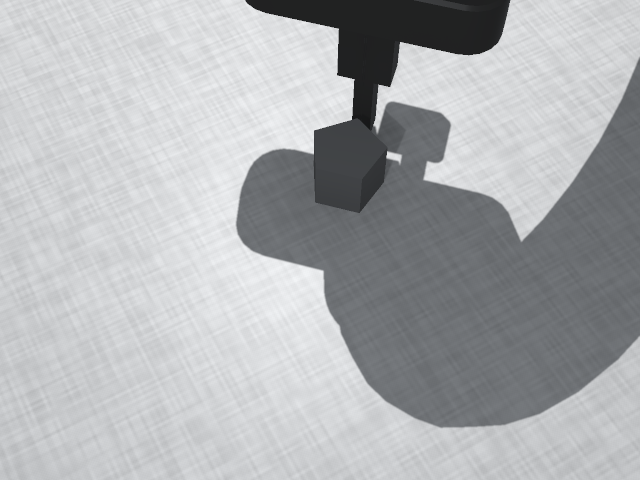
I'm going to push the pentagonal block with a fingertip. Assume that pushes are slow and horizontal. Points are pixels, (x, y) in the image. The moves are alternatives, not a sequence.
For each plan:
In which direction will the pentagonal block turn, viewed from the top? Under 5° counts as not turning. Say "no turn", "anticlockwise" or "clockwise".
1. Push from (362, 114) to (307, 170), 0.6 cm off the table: anticlockwise
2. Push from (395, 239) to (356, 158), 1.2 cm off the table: anticlockwise
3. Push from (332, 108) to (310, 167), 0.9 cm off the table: anticlockwise
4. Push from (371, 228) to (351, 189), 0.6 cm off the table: no turn
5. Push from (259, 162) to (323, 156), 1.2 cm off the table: clockwise
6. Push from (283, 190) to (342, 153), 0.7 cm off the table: clockwise
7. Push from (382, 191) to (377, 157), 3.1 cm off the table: anticlockwise
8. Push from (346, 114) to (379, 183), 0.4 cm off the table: clockwise
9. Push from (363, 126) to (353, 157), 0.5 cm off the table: no turn
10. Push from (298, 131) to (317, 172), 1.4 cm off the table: anticlockwise
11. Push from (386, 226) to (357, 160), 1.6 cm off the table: anticlockwise
